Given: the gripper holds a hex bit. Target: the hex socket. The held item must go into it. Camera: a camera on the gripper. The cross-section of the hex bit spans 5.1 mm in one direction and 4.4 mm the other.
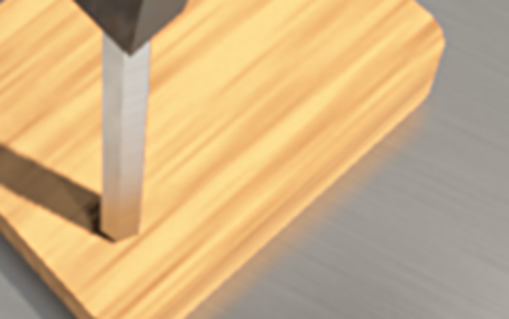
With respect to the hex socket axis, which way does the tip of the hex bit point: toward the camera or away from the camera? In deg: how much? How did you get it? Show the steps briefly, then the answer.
Tip at (121, 223)
30 mm back along its center line: (125, 94)
If it were straight, that would be at (106, 115)
The difference has a component of 19.1 px away from the camera
At about 9.2 px/mm, that's 19.1 / 9.2 = 2.1 mm
Its back end leans asin(2.1 / 30) = 4° that way, so its tip points toward the camera
Final answer: Toward, 4°
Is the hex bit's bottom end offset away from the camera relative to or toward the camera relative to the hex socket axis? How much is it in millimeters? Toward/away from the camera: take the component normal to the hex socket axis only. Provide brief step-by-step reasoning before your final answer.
Tip at (121, 223), hex socket at (111, 215)
Gap along the axis ≈ 0.9 mm
Pushed straight in, it lands at (121, 226)
Its miss has a component of 12.1 px toward the camera
Scale that way ≈ 8.05 px/mm
Offset = 12.1 / 8.05 = 1.5 mm
Final answer: Toward, 1.5 mm
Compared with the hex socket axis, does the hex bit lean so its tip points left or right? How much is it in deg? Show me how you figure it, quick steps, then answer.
Tip at (121, 223)
30 mm back along its center line: (125, 94)
If it were straight, that would be at (106, 115)
The difference has a component of 21.9 px right
At about 10.17 px/mm, that's 21.9 / 10.17 = 2.2 mm
Its back end leans asin(2.2 / 30) = 4° that way, so its tip points left
Final answer: Left, 4°
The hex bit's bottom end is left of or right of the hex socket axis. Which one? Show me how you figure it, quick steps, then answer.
Tip at (121, 223), hex socket at (111, 215)
Gap along the axis ≈ 0.9 mm
Pushed straight in, it lands at (121, 226)
Its miss has a component of 8.8 px right
Scale that way ≈ 8.51 px/mm
Offset = 8.8 / 8.51 = 1.0 mm
Final answer: Right
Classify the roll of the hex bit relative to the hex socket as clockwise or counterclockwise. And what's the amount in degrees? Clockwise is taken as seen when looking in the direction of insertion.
Clockwise, 19°
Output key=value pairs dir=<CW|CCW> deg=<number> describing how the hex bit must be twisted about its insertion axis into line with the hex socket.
dir=CCW deg=19
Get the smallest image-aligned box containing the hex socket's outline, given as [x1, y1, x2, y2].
[88, 193, 134, 237]
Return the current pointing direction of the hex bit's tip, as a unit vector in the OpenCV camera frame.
[-0.05, 0.57, 0.82]
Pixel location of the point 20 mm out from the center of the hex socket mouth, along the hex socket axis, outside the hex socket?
(101, 147)
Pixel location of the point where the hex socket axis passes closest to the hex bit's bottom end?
(111, 212)
